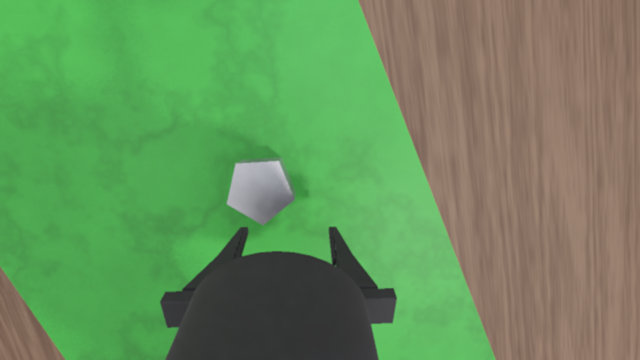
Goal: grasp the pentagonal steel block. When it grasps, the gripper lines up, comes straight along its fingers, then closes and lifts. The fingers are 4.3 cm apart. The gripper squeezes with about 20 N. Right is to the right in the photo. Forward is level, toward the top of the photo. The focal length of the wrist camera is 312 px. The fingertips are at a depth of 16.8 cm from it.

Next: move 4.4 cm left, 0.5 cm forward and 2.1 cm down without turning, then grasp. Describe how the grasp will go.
A finger hits the pentagonal steel block on the way in.
